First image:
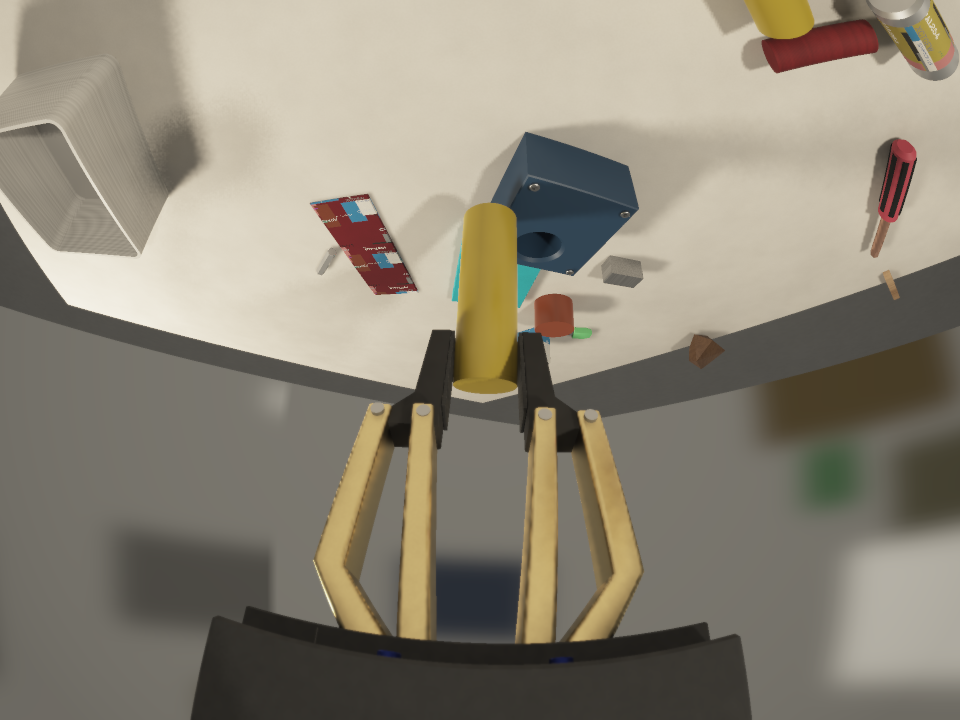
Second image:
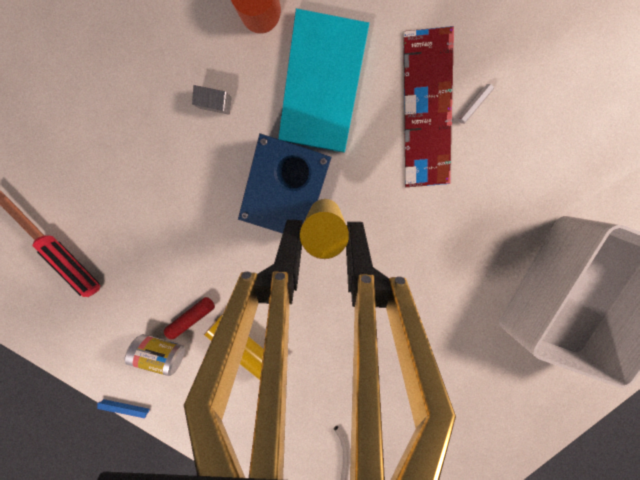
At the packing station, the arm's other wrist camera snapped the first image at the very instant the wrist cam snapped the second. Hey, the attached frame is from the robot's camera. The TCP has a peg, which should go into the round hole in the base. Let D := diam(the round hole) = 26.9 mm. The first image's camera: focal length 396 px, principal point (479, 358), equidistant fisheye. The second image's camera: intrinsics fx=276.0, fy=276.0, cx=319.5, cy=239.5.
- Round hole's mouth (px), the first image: (538, 248)
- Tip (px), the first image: (490, 219)
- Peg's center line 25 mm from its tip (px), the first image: (488, 262)
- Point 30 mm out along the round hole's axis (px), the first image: (539, 294)
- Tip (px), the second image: (325, 214)
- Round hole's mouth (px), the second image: (292, 172)
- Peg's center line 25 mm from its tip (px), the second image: (324, 219)
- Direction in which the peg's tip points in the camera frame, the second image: [0.02, -0.23, 0.97]
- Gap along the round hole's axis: 7.4 mm
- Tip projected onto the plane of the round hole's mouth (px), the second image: (325, 213)
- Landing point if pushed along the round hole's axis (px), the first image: (490, 208)

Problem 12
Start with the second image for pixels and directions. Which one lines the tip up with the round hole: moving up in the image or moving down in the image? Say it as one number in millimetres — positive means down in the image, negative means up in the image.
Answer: -33.8

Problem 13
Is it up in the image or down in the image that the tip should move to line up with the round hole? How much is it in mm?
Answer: 33.8 mm up

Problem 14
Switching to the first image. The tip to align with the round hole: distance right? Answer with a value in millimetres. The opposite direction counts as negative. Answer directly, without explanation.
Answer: 24.9

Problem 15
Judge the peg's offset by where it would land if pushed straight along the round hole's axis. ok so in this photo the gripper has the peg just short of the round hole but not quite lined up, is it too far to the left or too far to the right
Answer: too far to the left
